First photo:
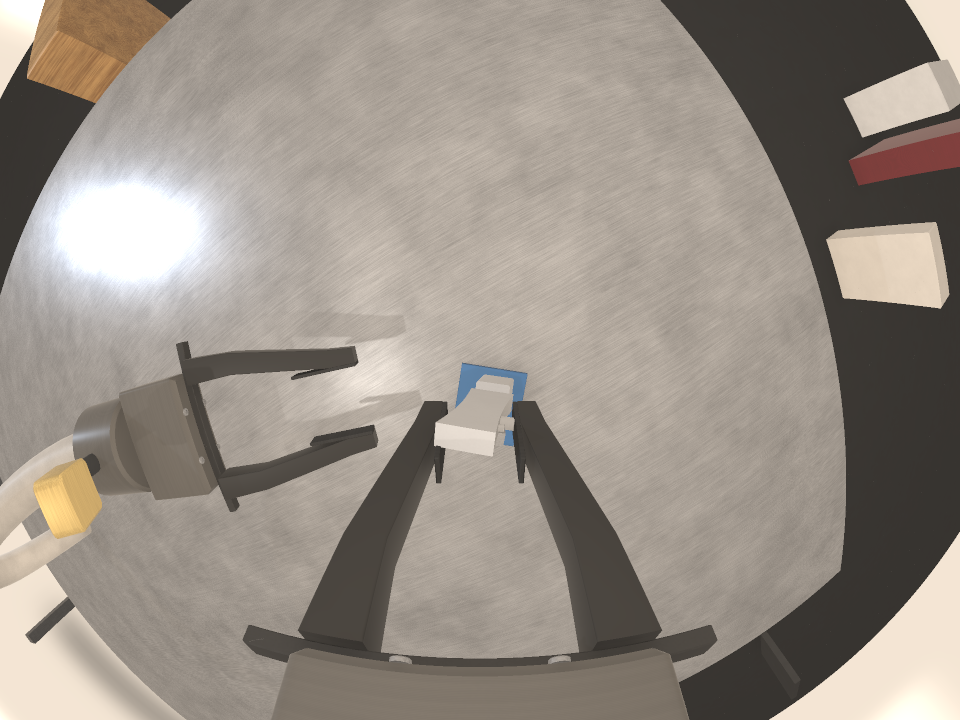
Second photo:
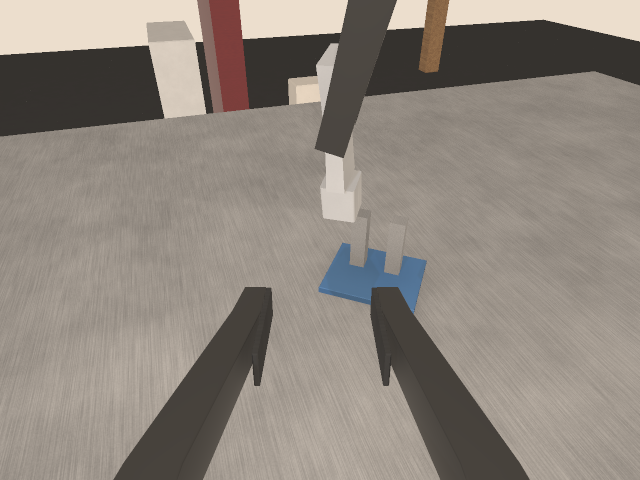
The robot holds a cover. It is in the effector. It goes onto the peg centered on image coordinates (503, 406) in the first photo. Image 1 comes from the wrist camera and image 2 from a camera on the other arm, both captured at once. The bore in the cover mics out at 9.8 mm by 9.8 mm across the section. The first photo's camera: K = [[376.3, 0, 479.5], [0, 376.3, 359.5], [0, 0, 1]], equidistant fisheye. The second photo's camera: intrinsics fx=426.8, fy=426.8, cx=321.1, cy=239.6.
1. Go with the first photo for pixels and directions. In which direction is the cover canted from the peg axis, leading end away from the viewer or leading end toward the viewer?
Away

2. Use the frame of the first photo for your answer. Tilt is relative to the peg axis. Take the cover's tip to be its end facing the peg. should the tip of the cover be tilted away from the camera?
no

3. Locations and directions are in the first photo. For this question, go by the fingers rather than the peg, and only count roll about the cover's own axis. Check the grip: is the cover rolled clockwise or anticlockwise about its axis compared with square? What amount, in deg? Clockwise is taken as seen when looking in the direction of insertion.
6 degrees clockwise

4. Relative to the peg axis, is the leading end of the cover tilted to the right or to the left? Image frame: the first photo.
Right

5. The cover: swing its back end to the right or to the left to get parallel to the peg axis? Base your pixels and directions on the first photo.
Right

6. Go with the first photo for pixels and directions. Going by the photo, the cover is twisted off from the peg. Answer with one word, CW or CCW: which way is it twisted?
CCW

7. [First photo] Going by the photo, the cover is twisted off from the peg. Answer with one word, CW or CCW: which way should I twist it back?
CW

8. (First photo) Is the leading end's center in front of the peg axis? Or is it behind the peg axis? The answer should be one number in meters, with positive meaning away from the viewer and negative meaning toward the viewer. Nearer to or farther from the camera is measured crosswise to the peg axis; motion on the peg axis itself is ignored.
-0.0115

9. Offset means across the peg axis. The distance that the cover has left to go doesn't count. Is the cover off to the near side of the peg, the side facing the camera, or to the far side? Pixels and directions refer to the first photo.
near
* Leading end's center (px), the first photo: (496, 391)
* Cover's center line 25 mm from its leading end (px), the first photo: (490, 400)
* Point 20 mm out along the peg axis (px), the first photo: (505, 417)
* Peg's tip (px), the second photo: (361, 213)
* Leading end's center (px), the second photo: (342, 209)
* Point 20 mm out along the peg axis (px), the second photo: (364, 182)
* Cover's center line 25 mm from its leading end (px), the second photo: (340, 175)
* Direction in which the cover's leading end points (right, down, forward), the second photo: [0.07, 0.70, 0.71]
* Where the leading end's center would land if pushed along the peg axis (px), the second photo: (342, 215)
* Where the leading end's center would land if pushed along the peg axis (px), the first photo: (496, 389)
